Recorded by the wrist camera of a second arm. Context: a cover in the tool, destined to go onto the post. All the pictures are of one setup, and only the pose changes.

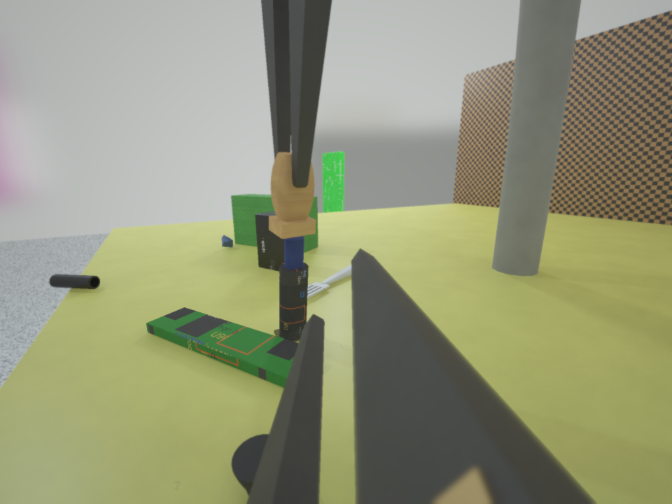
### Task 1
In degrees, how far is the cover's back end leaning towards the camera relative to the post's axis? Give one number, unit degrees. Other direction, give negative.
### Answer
0.0

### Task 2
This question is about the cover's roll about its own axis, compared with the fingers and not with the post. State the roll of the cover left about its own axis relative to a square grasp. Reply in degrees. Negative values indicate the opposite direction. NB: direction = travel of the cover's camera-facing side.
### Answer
-8.7

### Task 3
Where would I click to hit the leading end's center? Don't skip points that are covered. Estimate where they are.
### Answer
[292, 231]

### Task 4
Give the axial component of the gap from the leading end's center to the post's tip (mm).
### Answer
6.5 mm

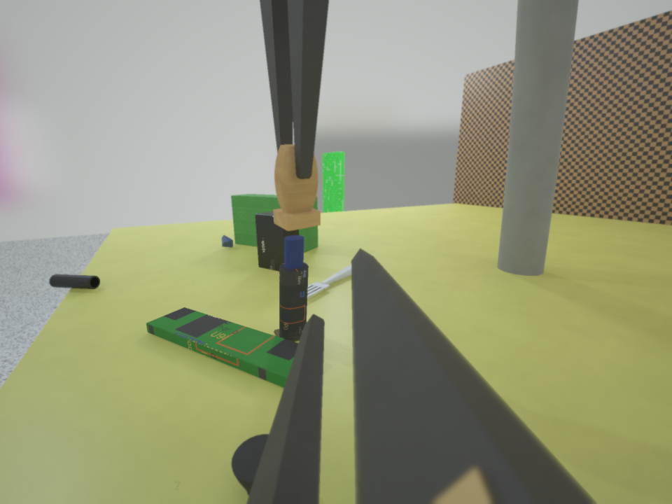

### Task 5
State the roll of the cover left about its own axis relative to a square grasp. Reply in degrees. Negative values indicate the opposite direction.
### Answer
-9.7

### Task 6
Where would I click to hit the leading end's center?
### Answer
[297, 224]

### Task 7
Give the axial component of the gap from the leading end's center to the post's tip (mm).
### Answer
11.2 mm

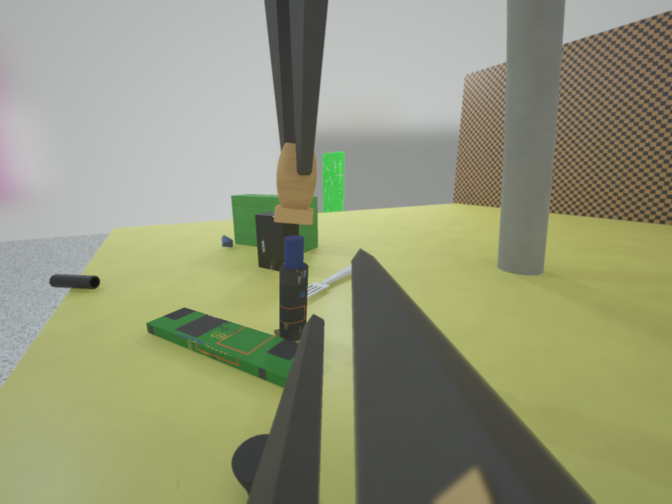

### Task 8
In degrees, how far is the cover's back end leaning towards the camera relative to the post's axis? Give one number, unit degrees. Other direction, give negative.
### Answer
-8.1

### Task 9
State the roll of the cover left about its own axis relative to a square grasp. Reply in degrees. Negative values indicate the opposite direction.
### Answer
21.3

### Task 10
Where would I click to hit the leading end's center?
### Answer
[293, 221]

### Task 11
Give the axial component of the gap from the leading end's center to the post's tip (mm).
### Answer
11.3 mm

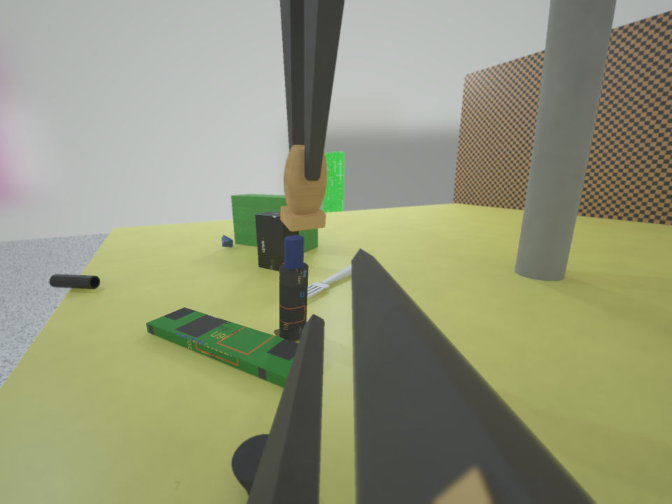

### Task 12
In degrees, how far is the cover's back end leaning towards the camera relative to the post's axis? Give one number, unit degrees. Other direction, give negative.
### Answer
6.6

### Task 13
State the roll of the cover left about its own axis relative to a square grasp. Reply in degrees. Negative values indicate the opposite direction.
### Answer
-6.6

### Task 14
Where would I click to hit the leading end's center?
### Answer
[302, 223]

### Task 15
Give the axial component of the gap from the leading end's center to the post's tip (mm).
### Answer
11.0 mm

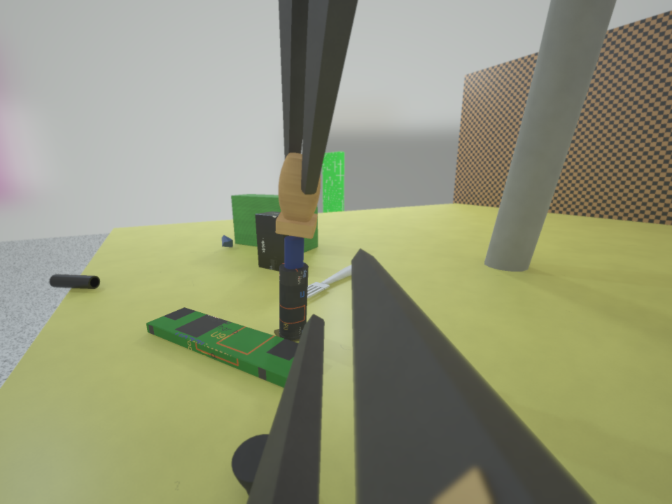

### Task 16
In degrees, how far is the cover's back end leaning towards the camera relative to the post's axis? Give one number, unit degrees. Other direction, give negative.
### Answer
8.8

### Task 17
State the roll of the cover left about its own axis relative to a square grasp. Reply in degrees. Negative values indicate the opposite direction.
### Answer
30.7

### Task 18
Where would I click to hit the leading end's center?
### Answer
[296, 229]

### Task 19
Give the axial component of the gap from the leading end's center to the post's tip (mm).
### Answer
5.7 mm

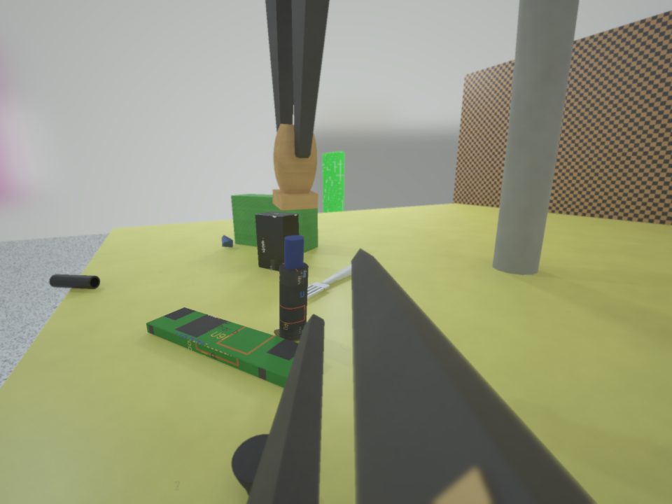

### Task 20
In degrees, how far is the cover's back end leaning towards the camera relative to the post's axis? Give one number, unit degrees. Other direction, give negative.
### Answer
-0.2

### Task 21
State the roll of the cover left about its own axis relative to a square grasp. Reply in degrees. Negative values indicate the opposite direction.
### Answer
0.0

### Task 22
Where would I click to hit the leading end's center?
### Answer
[294, 205]

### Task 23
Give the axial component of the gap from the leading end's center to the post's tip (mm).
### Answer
22.6 mm

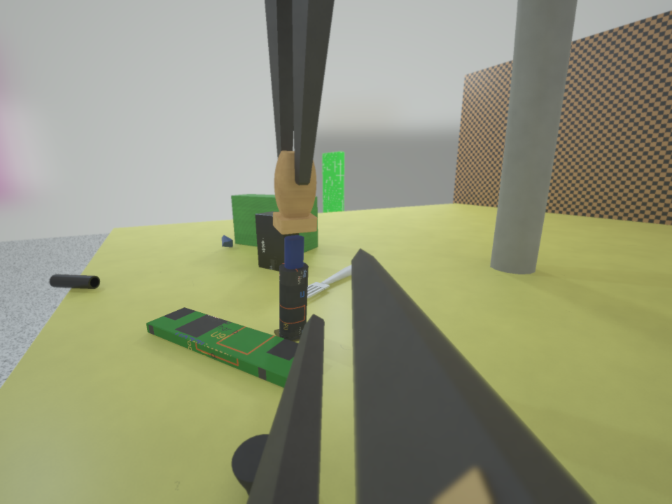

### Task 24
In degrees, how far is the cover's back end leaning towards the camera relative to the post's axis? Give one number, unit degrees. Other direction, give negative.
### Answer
0.0

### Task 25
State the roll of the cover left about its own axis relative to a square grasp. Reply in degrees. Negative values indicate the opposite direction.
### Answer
0.0

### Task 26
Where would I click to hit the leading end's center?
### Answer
[294, 228]

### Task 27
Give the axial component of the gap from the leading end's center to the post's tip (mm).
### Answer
6.9 mm
